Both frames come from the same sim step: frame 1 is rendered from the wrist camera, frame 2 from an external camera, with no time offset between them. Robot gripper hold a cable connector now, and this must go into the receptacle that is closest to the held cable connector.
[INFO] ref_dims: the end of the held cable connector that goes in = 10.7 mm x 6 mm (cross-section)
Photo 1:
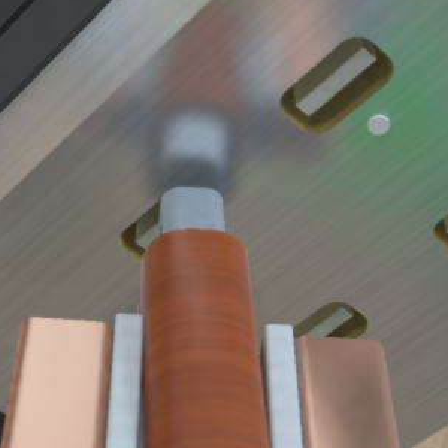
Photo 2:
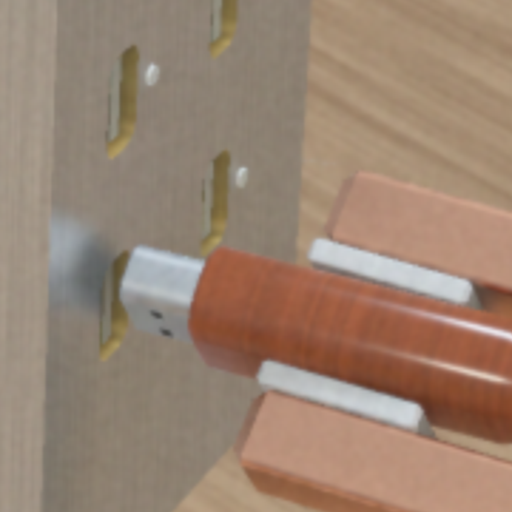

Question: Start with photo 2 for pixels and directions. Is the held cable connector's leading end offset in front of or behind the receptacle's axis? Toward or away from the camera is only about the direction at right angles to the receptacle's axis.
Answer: in front

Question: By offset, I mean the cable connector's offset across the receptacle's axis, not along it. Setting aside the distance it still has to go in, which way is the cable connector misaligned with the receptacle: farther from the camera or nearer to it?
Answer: Nearer
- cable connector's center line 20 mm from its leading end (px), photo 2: (330, 336)
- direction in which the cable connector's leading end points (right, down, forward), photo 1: [-0.05, -0.70, 0.72]
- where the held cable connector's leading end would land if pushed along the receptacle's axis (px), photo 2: (116, 280)

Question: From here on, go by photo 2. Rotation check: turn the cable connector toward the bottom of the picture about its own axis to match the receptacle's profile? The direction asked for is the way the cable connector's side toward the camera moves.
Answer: no
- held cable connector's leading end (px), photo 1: (188, 226)
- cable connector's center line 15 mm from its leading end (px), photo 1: (195, 337)
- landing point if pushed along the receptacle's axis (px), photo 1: (188, 212)
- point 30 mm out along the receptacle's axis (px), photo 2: (397, 390)

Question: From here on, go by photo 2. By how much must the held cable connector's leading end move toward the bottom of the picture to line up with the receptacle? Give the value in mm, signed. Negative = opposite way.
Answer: +2.4

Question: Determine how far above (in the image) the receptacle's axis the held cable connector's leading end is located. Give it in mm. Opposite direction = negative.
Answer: +2.4
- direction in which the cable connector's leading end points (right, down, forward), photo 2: [-0.90, -0.22, 0.38]
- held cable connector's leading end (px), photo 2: (136, 286)
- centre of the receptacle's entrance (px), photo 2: (114, 305)
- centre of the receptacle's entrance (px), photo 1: (169, 228)

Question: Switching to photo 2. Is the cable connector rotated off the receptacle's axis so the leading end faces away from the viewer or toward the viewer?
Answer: toward

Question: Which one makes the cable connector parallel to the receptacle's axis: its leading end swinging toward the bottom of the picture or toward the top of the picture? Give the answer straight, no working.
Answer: up

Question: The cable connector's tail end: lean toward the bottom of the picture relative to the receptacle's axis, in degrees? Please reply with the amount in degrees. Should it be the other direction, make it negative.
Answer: -2

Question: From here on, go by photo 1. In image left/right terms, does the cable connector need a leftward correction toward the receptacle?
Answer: Yes
